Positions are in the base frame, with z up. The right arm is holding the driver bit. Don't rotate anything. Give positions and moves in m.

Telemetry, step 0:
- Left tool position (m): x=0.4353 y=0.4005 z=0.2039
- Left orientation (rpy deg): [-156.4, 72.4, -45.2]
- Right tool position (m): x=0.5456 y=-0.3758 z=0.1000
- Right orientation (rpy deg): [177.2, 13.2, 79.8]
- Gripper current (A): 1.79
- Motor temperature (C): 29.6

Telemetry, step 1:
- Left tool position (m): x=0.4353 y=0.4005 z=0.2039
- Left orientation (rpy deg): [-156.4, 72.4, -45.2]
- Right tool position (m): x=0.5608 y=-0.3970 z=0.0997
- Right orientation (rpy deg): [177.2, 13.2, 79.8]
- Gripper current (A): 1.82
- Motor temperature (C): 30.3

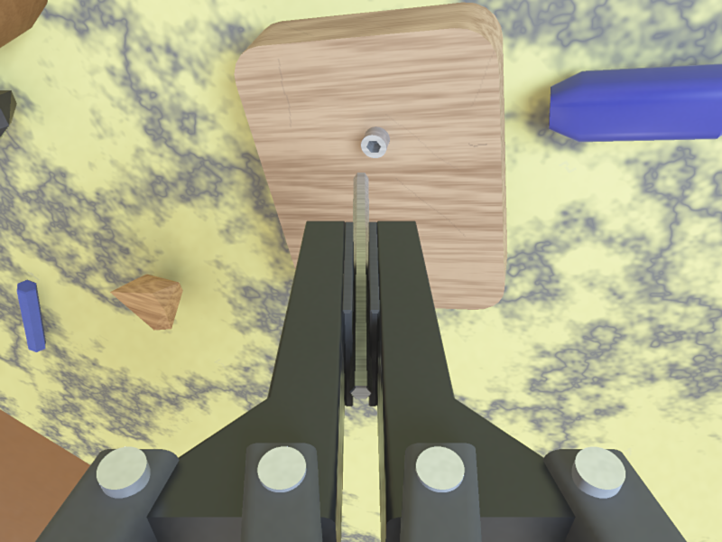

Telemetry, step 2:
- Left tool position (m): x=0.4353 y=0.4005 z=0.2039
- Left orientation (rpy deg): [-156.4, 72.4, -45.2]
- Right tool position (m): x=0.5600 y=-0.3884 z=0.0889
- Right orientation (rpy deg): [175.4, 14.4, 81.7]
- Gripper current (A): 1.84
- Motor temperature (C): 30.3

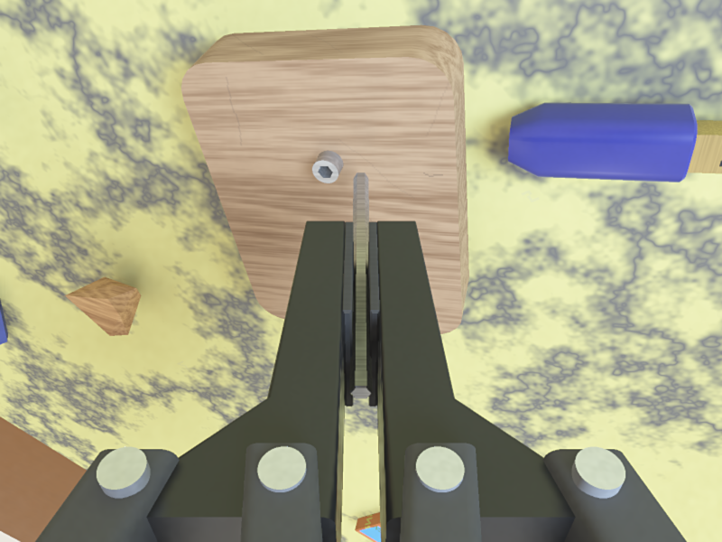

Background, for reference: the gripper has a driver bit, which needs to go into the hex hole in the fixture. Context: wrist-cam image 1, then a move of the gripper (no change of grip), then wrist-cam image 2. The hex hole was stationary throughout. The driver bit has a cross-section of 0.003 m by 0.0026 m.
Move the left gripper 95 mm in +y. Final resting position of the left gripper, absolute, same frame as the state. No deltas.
x=0.4353 y=0.4955 z=0.2039
